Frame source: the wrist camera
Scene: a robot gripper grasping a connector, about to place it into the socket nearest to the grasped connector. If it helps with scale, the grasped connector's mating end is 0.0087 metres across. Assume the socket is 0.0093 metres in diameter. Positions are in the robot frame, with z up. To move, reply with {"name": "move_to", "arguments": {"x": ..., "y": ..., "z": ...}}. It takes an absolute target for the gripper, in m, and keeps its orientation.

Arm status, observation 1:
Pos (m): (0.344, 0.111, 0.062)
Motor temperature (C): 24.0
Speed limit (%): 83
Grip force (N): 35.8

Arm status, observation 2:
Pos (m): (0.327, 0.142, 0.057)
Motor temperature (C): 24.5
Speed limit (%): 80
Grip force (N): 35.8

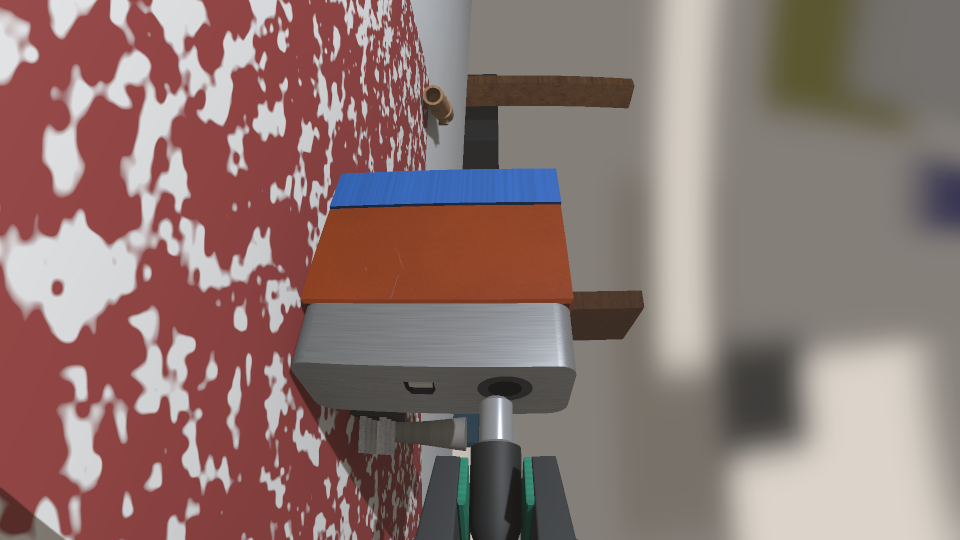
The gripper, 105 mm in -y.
{"name": "move_to", "arguments": {"x": 0.327, "y": 0.037, "z": 0.057}}
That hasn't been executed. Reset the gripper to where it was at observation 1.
{"name": "move_to", "arguments": {"x": 0.344, "y": 0.111, "z": 0.062}}
